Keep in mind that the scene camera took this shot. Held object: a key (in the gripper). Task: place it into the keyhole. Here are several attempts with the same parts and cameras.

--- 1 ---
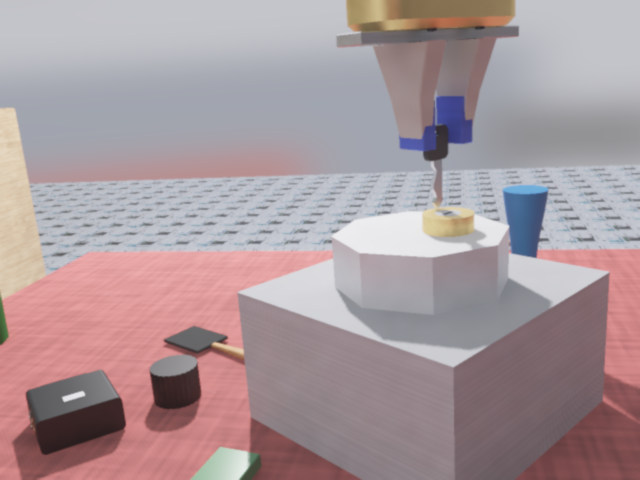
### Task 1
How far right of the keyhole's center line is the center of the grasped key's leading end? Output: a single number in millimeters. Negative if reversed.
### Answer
-5.7
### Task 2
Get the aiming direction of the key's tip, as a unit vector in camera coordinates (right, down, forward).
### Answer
[0.07, 0.96, 0.27]

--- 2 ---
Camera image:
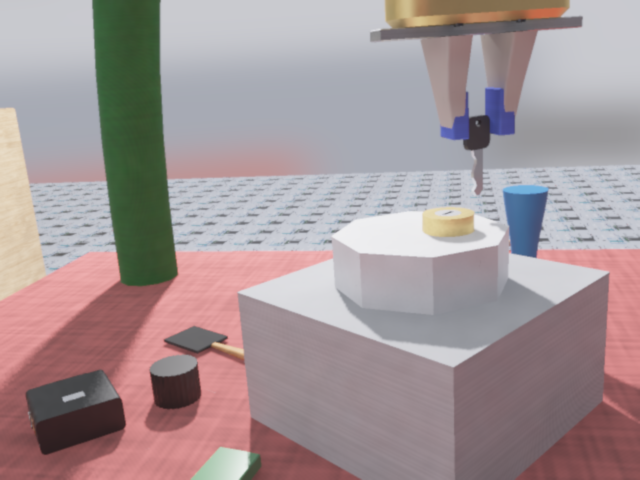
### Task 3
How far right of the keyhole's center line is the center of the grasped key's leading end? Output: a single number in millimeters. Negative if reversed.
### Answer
15.5
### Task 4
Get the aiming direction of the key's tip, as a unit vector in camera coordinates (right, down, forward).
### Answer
[0.07, 0.96, 0.28]

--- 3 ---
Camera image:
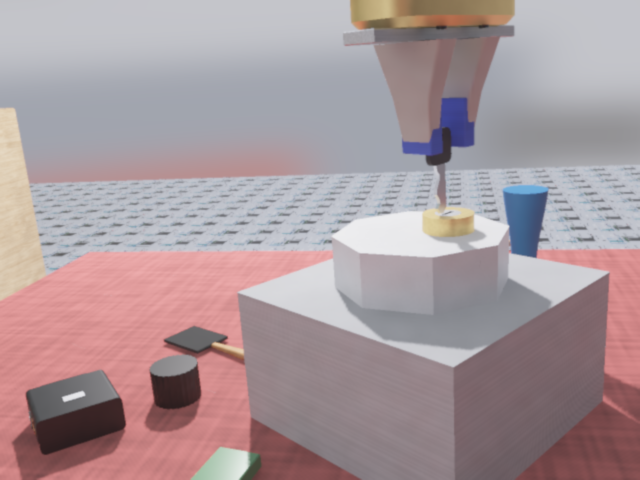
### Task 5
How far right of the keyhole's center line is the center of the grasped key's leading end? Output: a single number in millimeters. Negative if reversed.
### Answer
-3.7
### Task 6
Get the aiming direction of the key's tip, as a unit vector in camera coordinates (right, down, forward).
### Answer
[0.08, 0.96, 0.27]

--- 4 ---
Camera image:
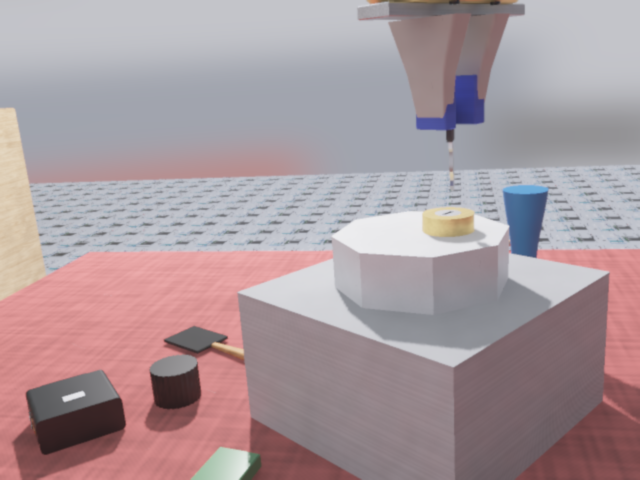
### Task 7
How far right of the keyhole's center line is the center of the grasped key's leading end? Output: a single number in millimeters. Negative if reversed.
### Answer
2.5
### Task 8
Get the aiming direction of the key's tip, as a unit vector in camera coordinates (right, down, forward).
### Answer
[0.09, 0.96, 0.26]

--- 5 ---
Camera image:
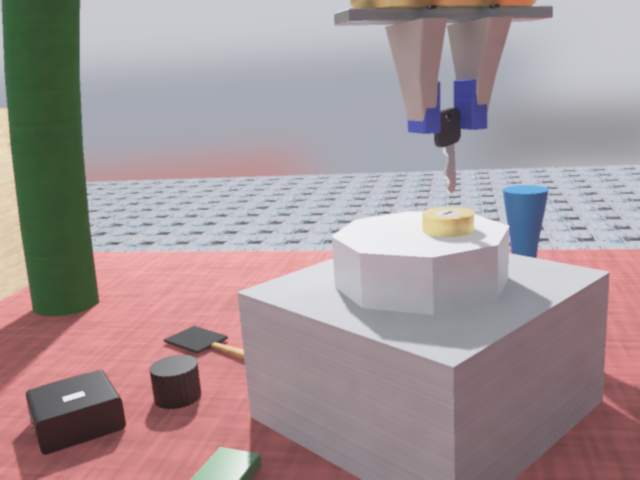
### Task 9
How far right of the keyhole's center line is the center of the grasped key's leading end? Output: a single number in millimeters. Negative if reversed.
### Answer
1.5
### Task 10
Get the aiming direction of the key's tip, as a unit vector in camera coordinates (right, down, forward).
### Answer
[0.12, 0.93, 0.36]

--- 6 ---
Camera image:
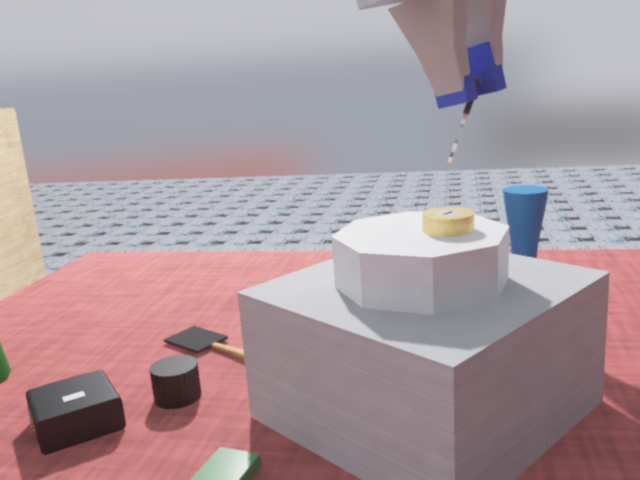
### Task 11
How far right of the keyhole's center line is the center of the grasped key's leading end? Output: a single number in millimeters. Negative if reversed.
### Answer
1.2
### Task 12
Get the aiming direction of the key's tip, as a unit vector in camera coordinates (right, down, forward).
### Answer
[-0.26, 0.91, 0.33]

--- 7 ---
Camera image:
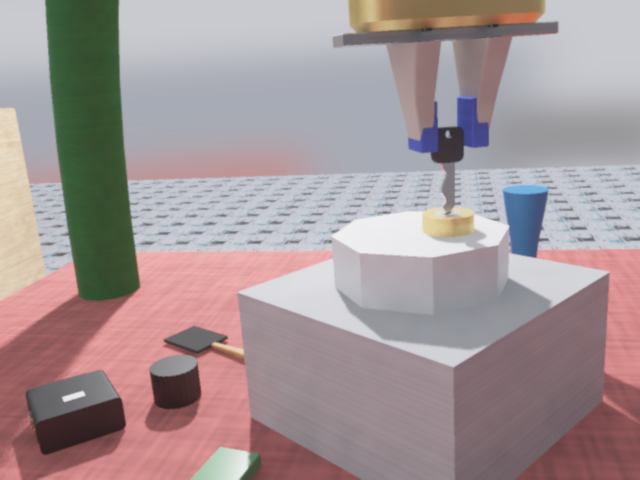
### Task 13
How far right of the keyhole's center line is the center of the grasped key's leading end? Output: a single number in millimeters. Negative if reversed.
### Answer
-0.3
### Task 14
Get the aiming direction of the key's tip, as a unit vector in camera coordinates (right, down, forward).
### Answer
[0.04, 0.98, 0.20]

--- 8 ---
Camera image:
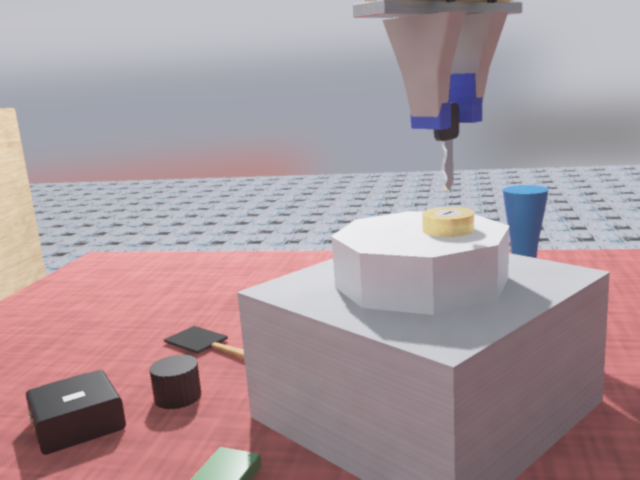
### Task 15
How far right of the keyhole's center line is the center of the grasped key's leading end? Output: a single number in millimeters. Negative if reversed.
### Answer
0.0
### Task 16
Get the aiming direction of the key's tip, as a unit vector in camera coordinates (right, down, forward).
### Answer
[0.07, 0.96, 0.27]
